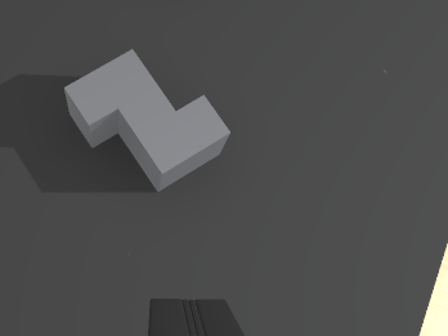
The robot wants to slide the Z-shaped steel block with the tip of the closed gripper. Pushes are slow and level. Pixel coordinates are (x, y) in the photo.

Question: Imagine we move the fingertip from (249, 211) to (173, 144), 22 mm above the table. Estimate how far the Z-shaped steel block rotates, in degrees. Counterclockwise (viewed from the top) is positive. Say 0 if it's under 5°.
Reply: 0
